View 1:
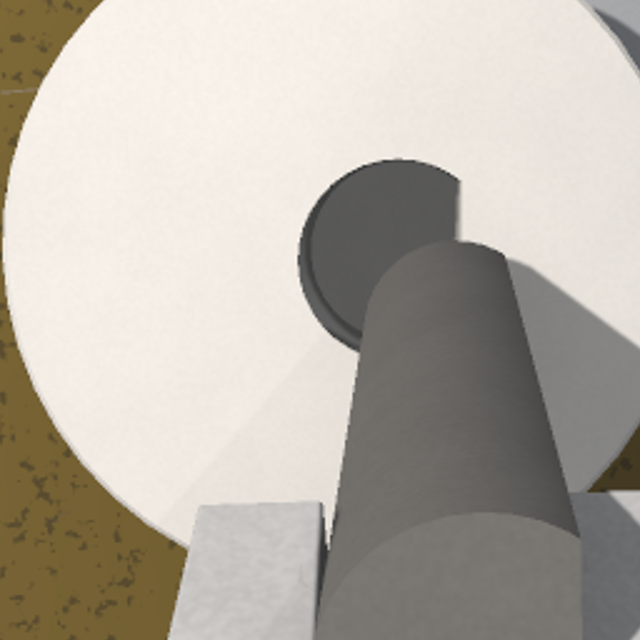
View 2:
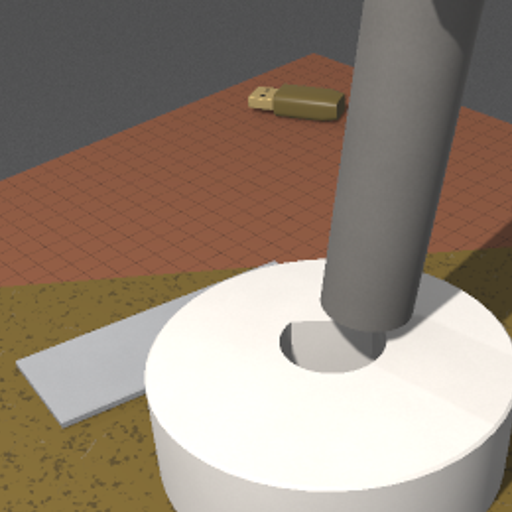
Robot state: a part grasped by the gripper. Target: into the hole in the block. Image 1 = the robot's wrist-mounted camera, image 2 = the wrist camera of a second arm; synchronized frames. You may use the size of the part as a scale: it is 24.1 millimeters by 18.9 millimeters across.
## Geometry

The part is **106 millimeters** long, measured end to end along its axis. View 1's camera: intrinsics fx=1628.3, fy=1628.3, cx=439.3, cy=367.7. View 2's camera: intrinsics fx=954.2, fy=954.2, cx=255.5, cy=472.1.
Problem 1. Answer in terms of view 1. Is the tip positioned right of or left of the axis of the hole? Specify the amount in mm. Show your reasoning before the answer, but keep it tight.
Tip at [455, 329], hole at [399, 261]
Gap along the axis ≈ 5.7 mm
Pushed straight in, it lands at [453, 325]
Its miss has a component of 54.9 px right
Scale that way ≈ 7.36 px/mm
Offset = 54.9 / 7.36 = 7.5 mm
So: 7.5 mm right
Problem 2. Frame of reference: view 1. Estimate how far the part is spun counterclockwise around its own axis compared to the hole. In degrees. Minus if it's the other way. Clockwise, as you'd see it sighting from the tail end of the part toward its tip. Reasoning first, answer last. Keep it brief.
Across its tip, its midline runs from [384, 332] to [525, 327]
Matched to the hole, that would run from [383, 330] to [525, 328]
So it's rolled about 1° counterclockwise
So: 1
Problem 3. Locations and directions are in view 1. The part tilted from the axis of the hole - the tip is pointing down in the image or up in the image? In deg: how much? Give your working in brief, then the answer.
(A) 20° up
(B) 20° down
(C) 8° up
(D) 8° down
Tip at [455, 329]
50 mm back along its center line: [464, 439]
If it were straight, that would be at [467, 376]
The difference has a component of 63.9 px down in the image
At about 9.64 px/mm, that's 63.9 / 9.64 = 6.6 mm
Its tail end leans asin(6.6 / 50) = 8° that way, so its tip points up in the image
So: C
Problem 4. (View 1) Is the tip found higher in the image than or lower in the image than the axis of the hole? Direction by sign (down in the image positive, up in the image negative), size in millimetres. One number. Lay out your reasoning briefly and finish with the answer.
Tip at [455, 329], hole at [399, 261]
Gap along the axis ≈ 5.7 mm
Pushed straight in, it lands at [453, 325]
Its miss has a component of 64.8 px down in the image
Scale that way ≈ 7.35 px/mm
Offset = 64.8 / 7.35 = 8.8 mm
So: 8.8
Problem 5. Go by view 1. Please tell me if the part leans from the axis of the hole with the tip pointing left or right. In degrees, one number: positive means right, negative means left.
0
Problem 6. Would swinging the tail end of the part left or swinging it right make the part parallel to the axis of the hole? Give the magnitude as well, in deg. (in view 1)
0°
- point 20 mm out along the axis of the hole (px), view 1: [397, 269]
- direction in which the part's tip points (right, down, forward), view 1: [-0.01, -0.25, 0.97]
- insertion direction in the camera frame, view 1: [-0.02, -0.12, 0.99]
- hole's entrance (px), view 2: [332, 340]
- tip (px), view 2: [366, 303]
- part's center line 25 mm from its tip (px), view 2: [383, 216]
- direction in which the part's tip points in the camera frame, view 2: [-0.08, 0.71, 0.70]
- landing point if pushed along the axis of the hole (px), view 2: [366, 322]
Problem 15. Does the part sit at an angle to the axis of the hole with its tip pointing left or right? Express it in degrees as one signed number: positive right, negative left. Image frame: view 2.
-8
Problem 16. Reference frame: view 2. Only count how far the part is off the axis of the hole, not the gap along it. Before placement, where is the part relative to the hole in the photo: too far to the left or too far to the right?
It's too far to the right.
